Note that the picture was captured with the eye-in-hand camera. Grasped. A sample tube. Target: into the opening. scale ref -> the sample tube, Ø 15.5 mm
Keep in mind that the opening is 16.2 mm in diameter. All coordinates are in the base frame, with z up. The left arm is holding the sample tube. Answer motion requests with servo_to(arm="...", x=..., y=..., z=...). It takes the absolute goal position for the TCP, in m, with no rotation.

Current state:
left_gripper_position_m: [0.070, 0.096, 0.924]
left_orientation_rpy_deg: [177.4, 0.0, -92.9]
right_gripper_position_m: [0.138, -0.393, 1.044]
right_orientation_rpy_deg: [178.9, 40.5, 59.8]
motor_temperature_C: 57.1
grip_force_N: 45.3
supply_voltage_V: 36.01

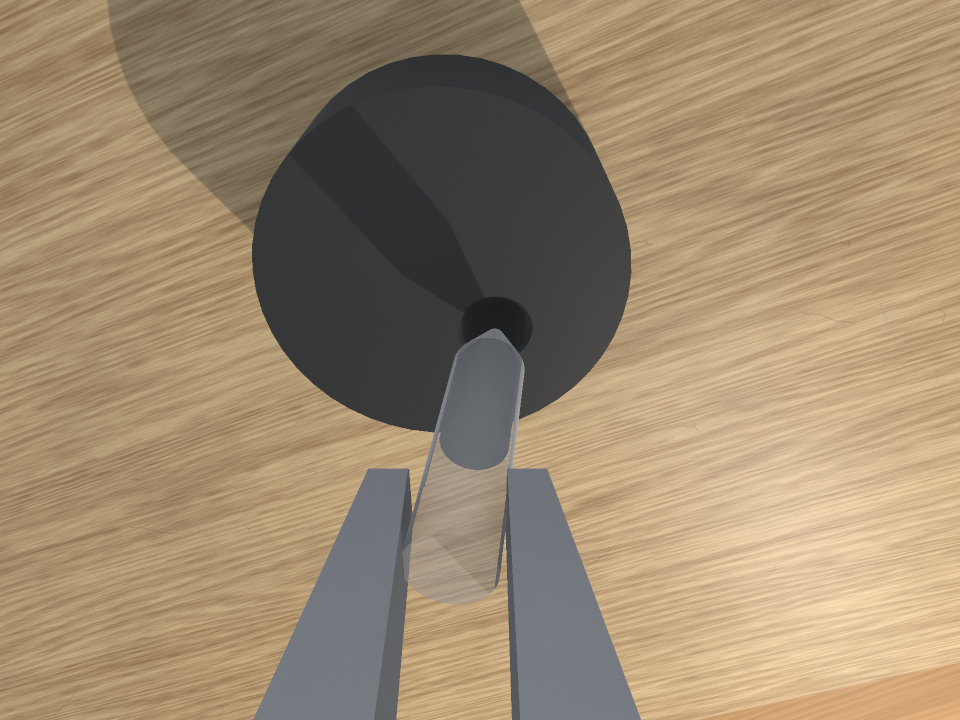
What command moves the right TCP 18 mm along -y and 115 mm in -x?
servo_to(arm="right", x=0.023, y=-0.411, z=1.044)

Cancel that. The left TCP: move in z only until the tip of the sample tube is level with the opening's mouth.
servo_to(arm="left", x=0.070, y=0.096, z=0.921)

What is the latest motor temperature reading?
57.1 C
